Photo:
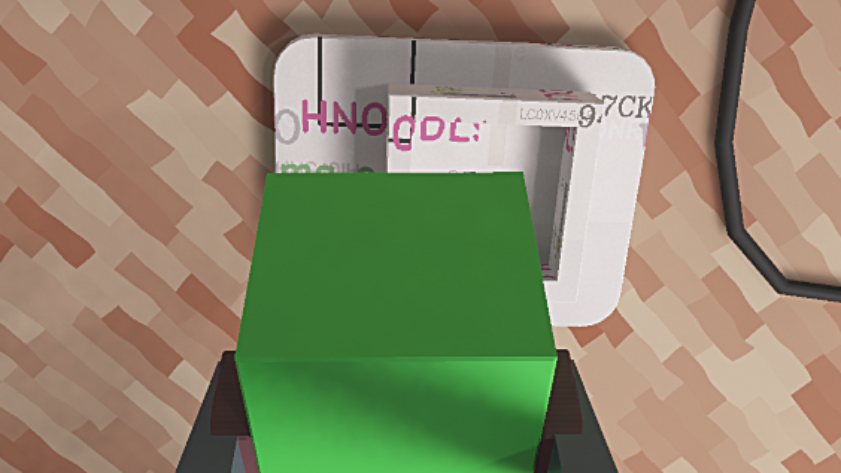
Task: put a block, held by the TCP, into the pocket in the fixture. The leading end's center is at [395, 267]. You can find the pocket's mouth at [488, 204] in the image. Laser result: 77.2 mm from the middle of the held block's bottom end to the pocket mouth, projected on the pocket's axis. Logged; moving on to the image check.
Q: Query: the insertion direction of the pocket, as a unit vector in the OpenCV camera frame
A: [-0.02, -0.43, 0.90]
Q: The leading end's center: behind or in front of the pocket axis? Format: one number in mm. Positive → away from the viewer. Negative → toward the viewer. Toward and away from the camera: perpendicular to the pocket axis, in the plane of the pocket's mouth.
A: -17
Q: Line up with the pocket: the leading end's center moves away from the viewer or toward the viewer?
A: Away
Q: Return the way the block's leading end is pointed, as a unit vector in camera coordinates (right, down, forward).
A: [-0.01, -0.72, 0.69]
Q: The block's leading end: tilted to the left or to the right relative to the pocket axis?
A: Right
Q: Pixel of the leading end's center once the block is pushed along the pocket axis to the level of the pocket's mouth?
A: [391, 167]
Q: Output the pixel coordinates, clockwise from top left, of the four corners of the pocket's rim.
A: [412, 120], [577, 127], [557, 281], [405, 276]
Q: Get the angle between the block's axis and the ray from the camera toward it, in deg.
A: 41.3°
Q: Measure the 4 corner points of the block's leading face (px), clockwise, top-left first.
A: [270, 173], [520, 172], [498, 344], [293, 345]
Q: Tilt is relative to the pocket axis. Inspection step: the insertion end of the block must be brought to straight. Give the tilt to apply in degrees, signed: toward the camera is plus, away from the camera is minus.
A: -20.2°
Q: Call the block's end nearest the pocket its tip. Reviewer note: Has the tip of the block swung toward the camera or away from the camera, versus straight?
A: The tip has swung 20.2° toward the camera.
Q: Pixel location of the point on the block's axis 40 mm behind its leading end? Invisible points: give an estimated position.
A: [396, 438]
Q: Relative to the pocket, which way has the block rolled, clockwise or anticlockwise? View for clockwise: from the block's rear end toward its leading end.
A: Anticlockwise
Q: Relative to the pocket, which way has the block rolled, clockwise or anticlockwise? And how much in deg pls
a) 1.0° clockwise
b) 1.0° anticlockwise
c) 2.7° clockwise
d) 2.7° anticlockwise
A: d
